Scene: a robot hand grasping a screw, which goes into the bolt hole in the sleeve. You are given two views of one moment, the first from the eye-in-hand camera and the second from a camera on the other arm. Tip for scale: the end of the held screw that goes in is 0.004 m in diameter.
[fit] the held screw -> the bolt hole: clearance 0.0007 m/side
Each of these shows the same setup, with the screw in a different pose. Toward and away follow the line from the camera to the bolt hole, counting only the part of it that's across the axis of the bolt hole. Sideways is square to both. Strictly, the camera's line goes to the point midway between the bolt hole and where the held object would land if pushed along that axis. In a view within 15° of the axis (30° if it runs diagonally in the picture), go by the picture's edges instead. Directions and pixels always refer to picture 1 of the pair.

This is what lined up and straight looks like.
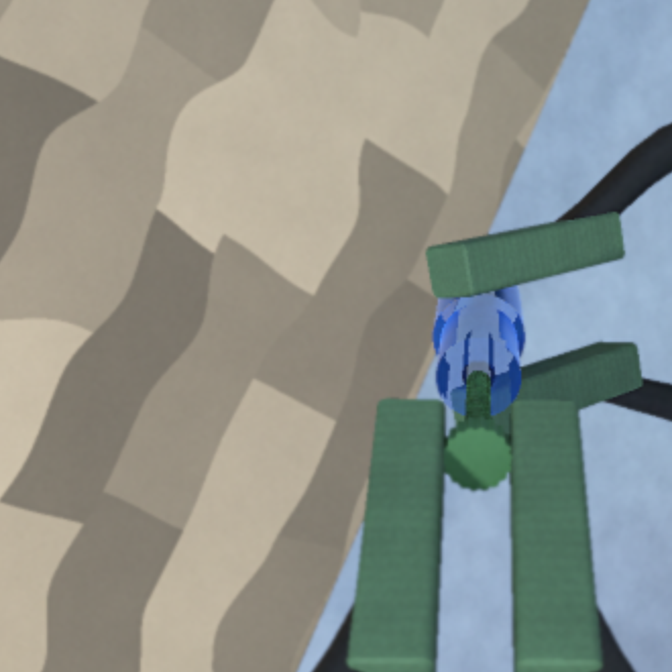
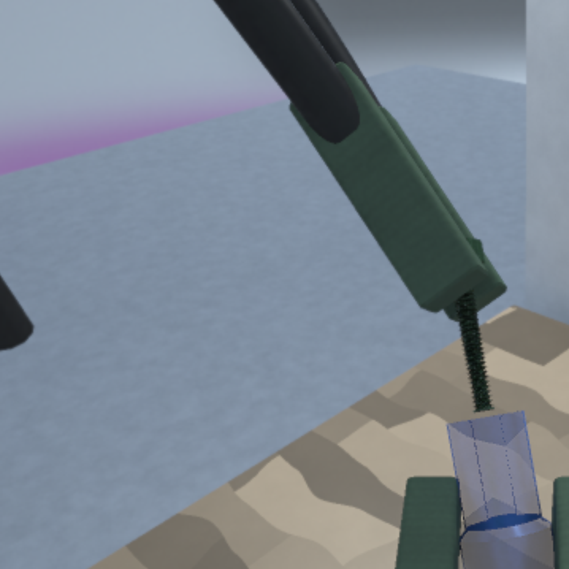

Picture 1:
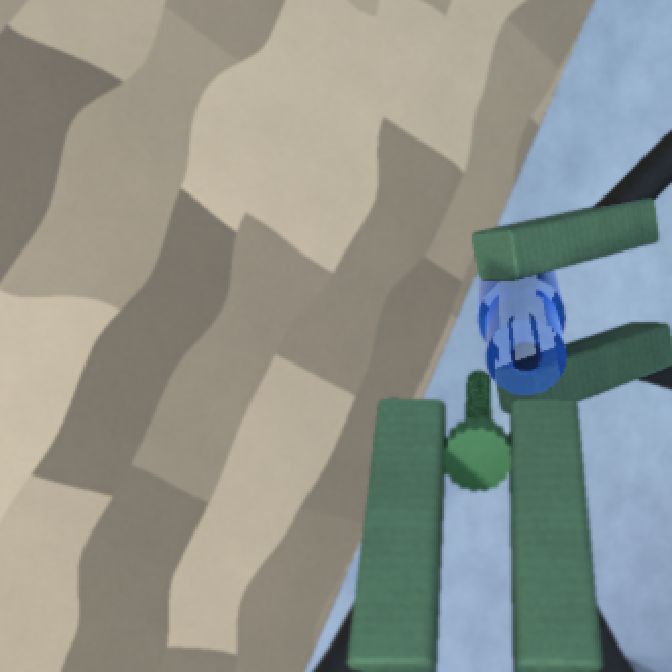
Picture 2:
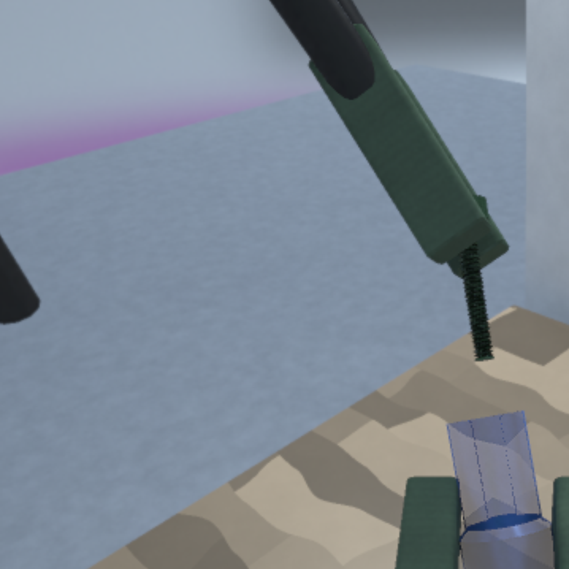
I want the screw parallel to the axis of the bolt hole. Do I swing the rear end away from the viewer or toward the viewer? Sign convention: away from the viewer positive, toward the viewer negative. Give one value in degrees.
1
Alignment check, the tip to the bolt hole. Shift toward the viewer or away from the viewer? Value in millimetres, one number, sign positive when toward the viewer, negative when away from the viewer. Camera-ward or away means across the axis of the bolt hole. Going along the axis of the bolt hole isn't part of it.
-0.7
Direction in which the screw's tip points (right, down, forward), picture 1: [0.00, -0.35, 0.94]

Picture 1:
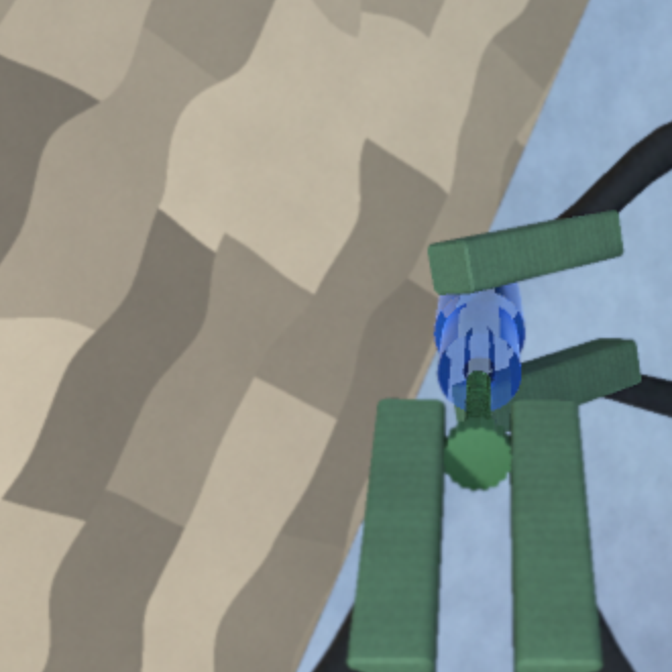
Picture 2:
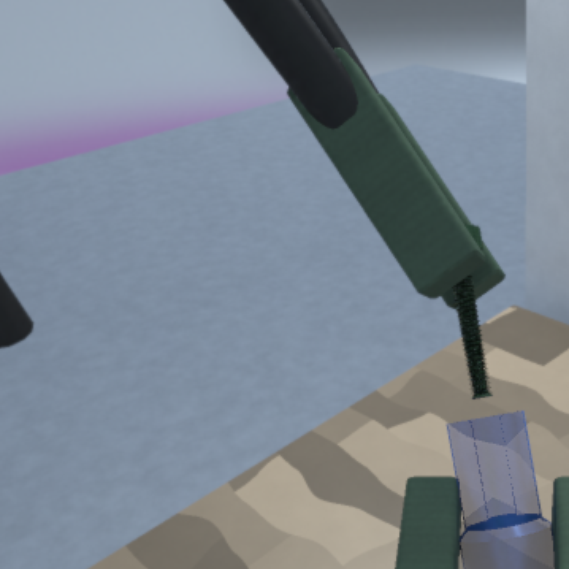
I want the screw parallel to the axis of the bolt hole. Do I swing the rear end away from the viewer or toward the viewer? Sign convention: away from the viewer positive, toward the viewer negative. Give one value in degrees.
0
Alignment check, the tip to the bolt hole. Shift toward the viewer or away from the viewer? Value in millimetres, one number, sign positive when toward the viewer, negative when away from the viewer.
-0.1
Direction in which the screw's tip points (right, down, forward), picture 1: [0.00, -0.34, 0.94]

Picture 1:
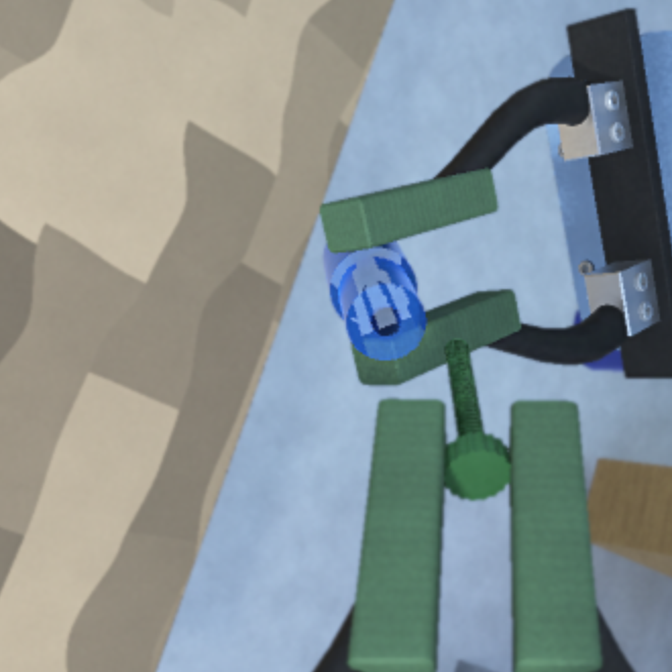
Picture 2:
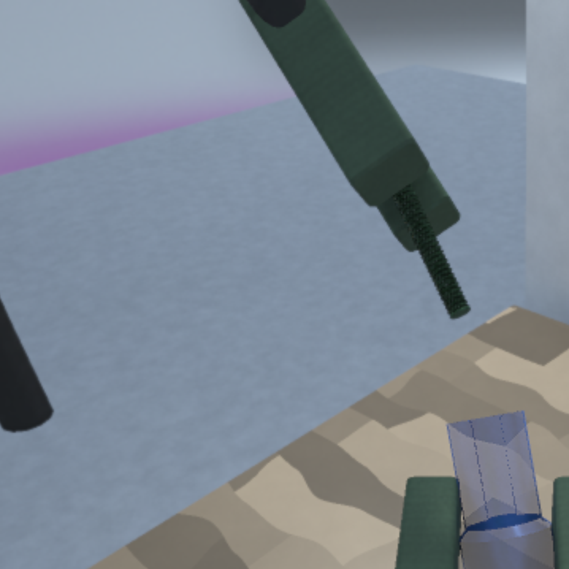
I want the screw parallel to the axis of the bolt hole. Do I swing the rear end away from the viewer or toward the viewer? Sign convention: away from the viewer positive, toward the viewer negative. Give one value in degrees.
-14
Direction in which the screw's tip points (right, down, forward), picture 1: [-0.12, -0.61, 0.79]

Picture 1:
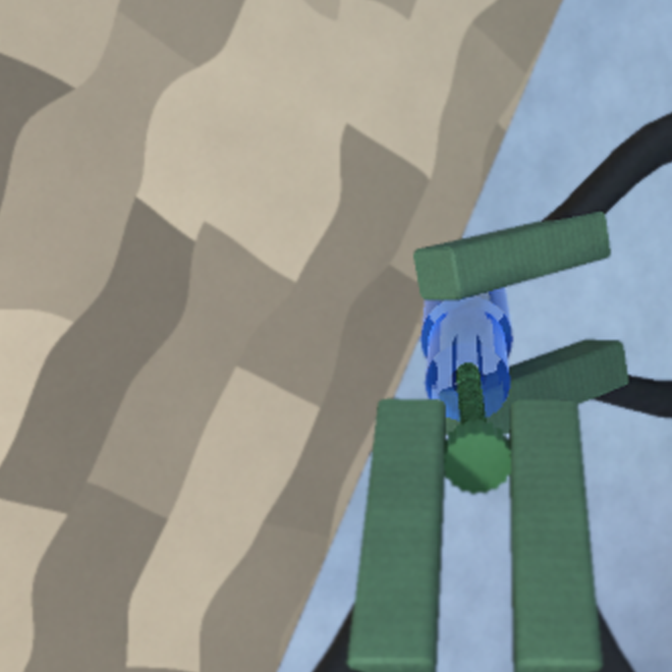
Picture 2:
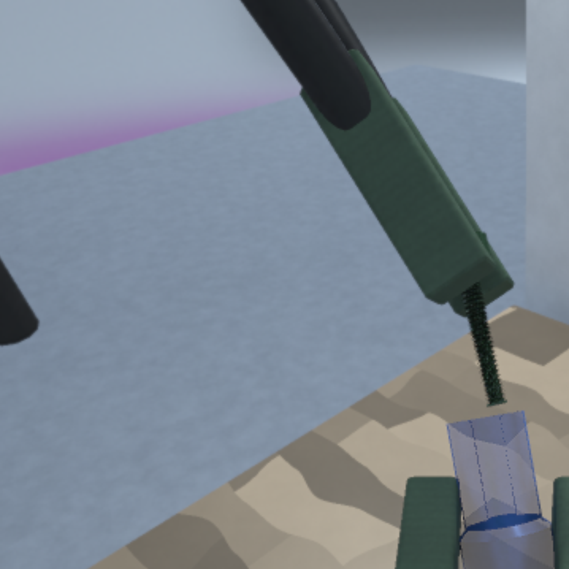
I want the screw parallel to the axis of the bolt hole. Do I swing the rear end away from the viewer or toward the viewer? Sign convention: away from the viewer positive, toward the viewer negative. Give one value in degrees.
-3
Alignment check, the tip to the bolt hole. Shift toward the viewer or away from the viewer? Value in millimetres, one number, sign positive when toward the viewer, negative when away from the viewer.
-2.5
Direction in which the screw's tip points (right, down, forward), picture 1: [-0.06, -0.41, 0.91]
